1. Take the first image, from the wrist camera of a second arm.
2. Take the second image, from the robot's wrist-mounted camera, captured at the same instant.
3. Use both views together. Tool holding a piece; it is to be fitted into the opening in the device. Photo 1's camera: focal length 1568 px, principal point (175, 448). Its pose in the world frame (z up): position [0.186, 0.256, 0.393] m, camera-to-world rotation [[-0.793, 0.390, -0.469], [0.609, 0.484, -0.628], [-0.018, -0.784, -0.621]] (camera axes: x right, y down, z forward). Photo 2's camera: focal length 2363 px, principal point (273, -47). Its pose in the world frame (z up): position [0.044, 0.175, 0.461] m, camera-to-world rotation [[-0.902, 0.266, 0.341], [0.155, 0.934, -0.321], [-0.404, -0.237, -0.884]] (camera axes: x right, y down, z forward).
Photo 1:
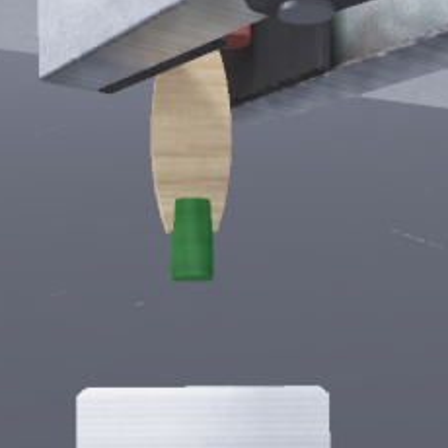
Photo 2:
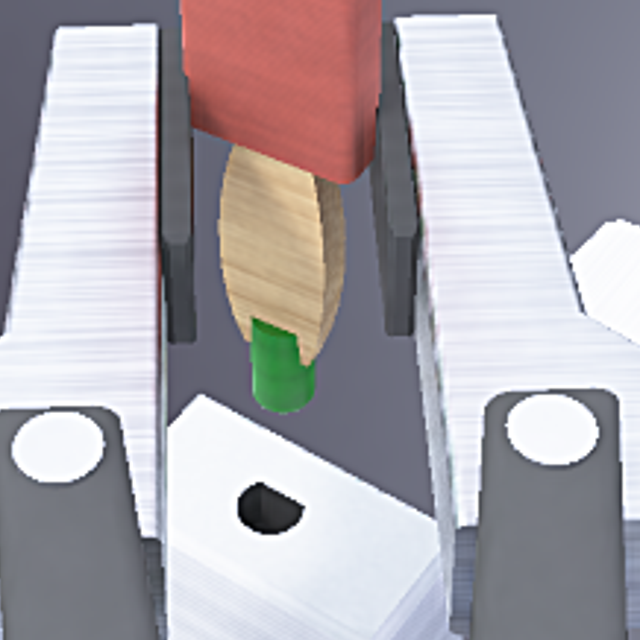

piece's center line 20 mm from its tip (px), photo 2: (281, 179)
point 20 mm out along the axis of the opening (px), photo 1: (188, 189)
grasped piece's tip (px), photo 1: (192, 279)
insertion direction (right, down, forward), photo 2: [0.01, 0.78, 0.62]
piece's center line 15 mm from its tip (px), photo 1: (190, 129)
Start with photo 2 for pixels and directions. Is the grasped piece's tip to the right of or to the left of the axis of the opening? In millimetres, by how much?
right, 1.0 mm
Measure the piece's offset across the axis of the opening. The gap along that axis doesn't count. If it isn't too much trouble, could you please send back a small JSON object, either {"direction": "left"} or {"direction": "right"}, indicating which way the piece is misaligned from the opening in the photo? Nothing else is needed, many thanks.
{"direction": "right"}
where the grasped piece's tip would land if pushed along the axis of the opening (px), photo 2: (284, 495)
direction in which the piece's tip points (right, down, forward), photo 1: [0.01, 1.00, -0.07]
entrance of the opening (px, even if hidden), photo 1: (191, 392)
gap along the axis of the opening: 11.4 mm
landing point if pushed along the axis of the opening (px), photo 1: (193, 394)
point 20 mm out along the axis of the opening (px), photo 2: (267, 314)
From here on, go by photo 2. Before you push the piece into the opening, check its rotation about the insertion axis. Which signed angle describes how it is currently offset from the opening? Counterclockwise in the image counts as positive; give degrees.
+5°
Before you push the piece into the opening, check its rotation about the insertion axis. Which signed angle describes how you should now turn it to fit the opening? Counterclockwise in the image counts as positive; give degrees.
-5°
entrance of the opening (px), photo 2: (270, 507)
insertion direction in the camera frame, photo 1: [0.01, 1.00, -0.07]
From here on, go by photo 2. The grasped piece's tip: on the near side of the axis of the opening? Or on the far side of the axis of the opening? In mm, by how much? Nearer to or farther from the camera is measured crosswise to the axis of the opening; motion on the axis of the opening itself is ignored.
far side, 1.0 mm
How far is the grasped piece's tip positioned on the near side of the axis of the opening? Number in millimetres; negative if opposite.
-1.0
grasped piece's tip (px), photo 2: (283, 390)
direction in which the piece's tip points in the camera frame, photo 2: [0.01, 0.78, 0.62]
